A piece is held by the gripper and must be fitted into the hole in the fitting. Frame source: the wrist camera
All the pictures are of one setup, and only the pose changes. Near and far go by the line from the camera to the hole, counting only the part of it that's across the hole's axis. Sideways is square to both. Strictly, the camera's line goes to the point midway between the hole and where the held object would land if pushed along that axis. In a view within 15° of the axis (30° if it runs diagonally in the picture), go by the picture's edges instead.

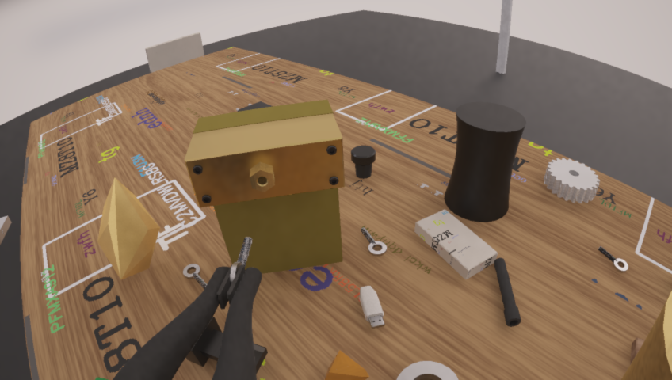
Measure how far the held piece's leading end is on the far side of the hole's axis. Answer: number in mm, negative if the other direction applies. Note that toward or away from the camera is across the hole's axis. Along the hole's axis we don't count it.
25
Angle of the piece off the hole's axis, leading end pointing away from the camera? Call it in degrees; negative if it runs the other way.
-3
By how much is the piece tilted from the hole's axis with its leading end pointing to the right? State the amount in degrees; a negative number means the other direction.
11
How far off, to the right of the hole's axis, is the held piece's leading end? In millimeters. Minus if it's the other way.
-6
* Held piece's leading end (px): (248, 239)
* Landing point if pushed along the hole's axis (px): (248, 224)

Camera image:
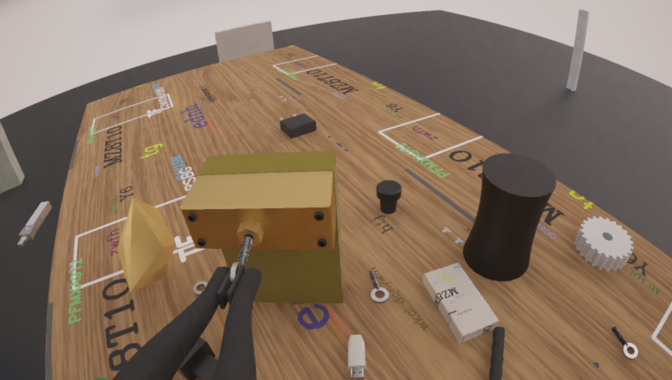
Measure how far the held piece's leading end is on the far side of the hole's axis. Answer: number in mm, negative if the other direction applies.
0
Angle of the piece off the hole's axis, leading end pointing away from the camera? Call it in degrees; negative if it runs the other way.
0
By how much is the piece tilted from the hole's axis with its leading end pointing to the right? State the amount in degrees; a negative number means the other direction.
0
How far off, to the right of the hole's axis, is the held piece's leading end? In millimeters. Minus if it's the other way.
0
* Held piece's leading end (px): (248, 239)
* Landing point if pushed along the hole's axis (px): (248, 238)

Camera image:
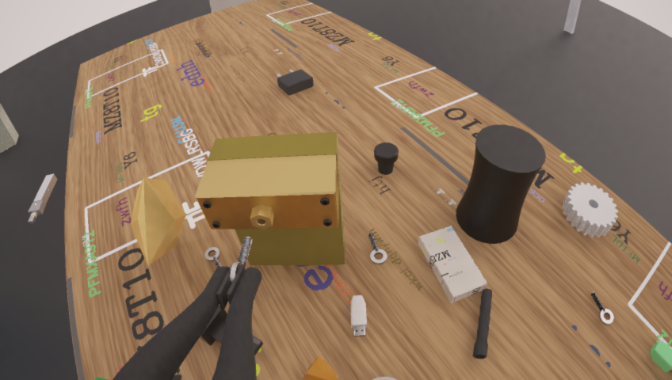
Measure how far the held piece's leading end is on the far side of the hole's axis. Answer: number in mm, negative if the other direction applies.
-9
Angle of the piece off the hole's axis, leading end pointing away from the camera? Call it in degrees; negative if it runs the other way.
9
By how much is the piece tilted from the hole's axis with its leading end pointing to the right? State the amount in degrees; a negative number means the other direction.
4
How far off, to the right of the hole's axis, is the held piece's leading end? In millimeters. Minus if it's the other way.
-5
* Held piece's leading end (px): (248, 239)
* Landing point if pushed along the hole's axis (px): (254, 210)

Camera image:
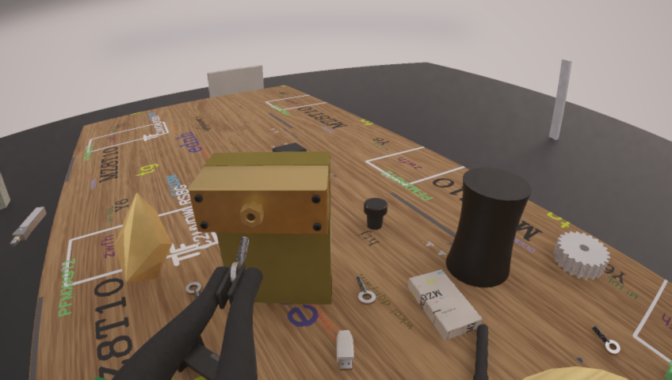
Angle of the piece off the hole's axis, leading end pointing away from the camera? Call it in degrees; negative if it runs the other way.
-6
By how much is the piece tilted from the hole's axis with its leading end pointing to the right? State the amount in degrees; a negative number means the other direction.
-6
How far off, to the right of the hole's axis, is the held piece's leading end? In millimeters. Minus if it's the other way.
1
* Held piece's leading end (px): (244, 239)
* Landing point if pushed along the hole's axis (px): (252, 217)
